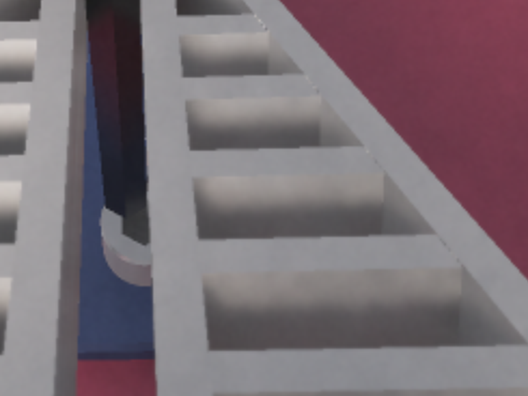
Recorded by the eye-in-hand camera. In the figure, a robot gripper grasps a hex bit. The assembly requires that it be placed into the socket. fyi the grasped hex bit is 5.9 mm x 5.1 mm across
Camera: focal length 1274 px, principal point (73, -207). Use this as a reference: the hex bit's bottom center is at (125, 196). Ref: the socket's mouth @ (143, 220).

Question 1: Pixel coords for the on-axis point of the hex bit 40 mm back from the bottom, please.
(115, 41)
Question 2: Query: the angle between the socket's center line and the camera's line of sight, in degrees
21 deg
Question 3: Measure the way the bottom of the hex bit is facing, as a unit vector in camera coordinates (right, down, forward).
[0.06, 0.63, 0.77]
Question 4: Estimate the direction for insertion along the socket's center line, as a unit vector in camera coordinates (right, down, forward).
[0.06, 0.64, 0.77]
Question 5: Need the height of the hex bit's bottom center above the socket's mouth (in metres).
0.0077 m
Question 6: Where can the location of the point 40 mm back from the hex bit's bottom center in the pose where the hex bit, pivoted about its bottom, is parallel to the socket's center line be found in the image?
(115, 39)
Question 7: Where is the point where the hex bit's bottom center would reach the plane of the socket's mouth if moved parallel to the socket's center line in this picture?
(127, 220)
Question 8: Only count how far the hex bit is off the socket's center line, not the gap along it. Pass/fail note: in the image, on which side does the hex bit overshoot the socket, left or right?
Left
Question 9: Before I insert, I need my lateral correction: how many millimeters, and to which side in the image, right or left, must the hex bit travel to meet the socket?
2.1 mm, right
